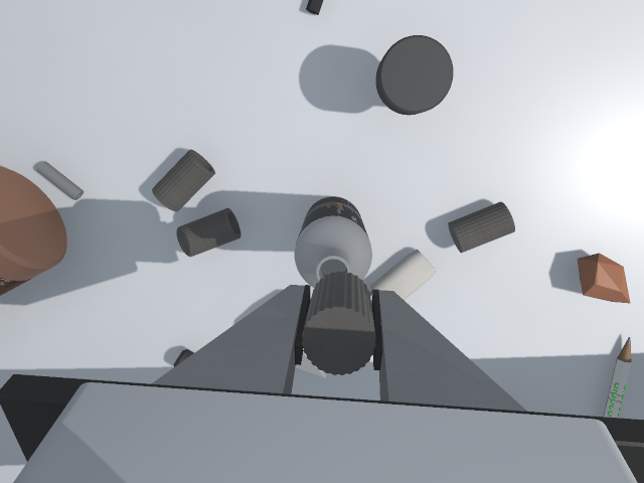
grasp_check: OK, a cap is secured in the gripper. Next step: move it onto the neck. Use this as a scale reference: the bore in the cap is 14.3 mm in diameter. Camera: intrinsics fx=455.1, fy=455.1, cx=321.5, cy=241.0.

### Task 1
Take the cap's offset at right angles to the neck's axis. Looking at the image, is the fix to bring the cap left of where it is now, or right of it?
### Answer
The fix is to bring it left.
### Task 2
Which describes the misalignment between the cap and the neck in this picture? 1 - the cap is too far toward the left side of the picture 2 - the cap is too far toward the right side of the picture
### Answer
2
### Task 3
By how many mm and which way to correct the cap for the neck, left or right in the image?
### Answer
2 mm left
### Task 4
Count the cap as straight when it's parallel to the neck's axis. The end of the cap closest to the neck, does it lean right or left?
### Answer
It leans right.
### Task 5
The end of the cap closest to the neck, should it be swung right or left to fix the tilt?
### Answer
It should be swung left.
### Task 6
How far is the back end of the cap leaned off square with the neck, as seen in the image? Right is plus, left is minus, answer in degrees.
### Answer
-2°
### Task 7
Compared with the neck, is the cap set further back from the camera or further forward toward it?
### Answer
Further back
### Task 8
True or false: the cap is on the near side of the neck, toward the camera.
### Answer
False
